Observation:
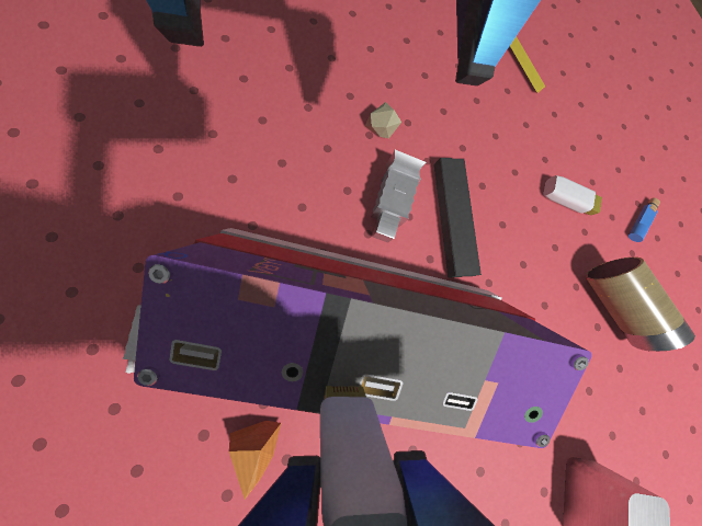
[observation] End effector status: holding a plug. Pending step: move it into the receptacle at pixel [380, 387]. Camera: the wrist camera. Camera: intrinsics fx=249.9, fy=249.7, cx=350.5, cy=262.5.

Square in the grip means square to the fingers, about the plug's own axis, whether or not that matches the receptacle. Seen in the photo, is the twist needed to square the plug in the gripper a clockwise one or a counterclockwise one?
It's a counterclockwise twist.

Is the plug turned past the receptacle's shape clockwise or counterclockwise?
counterclockwise

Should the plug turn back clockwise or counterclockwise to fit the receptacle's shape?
clockwise

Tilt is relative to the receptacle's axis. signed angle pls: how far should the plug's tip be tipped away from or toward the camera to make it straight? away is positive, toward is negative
-4°

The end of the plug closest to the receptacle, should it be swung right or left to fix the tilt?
It should be swung right.

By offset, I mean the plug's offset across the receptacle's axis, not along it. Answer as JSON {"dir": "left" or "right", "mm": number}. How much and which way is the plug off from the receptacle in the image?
{"dir": "left", "mm": 14.5}

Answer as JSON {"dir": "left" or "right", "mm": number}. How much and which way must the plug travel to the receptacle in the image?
{"dir": "right", "mm": 14.5}

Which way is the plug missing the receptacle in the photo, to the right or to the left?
It's missing it to the left.
